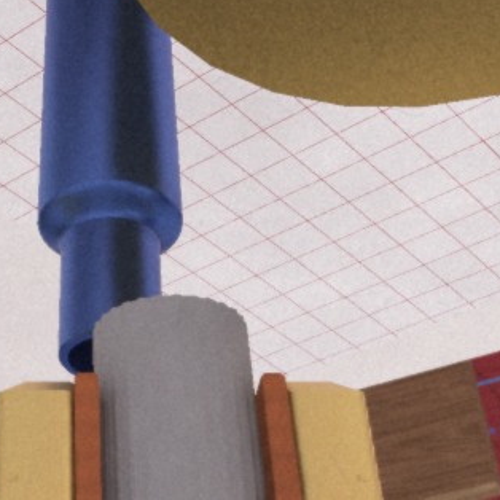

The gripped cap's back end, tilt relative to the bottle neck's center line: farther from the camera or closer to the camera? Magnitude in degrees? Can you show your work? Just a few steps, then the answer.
Leading end at [169, 331]
10 mm back along its center line: [175, 421]
If it were straight, that would be at [174, 419]
The difference has a component of 3.1 px farther from the camera
At about 4.59 px/mm, that's 3.1 / 4.59 = 0.7 mm
Its back end leans asin(0.7 / 10) = 4° that way, so its leading end points closer to the camera
So: 4 degrees farther
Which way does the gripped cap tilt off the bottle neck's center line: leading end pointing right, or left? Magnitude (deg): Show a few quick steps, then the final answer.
Leading end at [169, 331]
10 mm back along its center line: [175, 421]
If it were straight, that would be at [174, 419]
The difference has a component of 1.8 px right
At about 9.83 px/mm, that's 1.8 / 9.83 = 0.2 mm
Its back end leans asin(0.2 / 10) = 1° that way, so its leading end points left
So: 1 degree left
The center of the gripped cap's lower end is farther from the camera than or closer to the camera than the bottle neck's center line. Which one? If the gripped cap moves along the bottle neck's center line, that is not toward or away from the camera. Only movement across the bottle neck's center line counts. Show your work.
Leading end at [169, 331], bottle neck at [111, 358]
Gap along the axis ≈ 0.7 mm
Pushed straight on, it lands at [169, 325]
Its miss has a component of 32.4 px closer to the camera
Scale that way ≈ 4.66 px/mm
Offset = 32.4 / 4.66 = 7.0 mm
So: Closer
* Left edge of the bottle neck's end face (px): [58, 359]
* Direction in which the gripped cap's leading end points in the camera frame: [0.00, -0.75, 0.66]
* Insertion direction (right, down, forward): [0.02, -0.70, 0.71]
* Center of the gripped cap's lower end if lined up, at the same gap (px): [111, 364]
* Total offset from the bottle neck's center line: 9.5 mm
